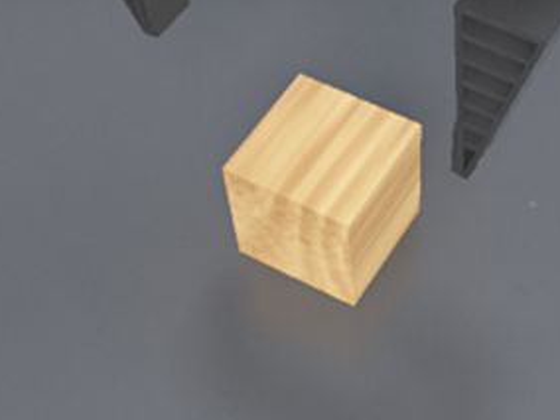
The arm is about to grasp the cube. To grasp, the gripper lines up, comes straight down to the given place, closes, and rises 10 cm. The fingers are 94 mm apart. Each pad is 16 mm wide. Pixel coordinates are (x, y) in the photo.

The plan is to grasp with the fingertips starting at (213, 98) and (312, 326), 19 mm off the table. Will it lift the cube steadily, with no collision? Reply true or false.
false
